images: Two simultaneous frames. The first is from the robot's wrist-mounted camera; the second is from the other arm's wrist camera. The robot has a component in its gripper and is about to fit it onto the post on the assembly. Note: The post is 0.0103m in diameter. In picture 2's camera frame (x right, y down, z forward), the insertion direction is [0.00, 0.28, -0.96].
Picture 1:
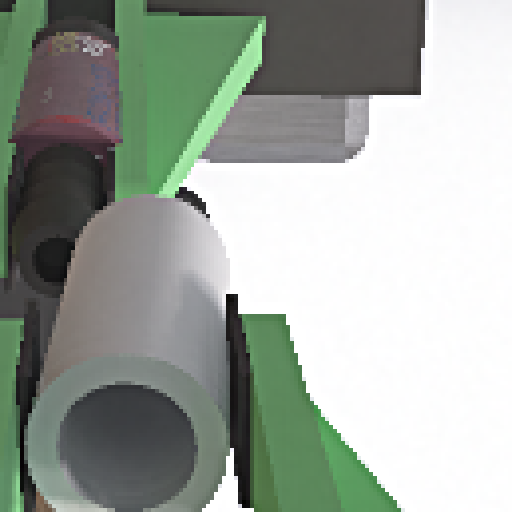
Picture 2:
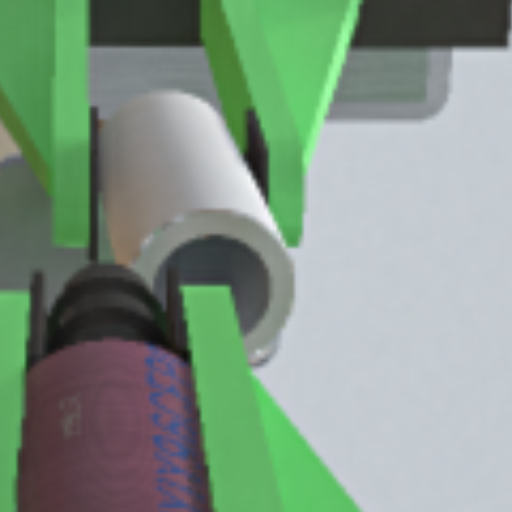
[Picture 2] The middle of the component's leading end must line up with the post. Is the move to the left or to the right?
left
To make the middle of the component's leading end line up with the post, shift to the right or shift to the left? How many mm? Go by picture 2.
left, 9 mm
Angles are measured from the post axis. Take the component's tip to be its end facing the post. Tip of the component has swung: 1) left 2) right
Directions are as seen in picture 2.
2
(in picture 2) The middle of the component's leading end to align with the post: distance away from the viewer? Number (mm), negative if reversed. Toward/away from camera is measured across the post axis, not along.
-3
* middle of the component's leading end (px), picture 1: x=151, y=269
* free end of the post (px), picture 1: x=57, y=260
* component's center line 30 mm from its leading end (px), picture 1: x=132, y=403
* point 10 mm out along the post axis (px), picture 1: x=53, y=297
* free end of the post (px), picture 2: x=106, y=306
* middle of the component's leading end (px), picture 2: x=211, y=291
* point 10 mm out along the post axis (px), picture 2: x=104, y=262
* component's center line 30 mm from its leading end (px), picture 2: x=172, y=181
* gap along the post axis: 8 mm
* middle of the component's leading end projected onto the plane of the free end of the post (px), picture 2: x=218, y=325
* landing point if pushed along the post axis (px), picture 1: x=149, y=242
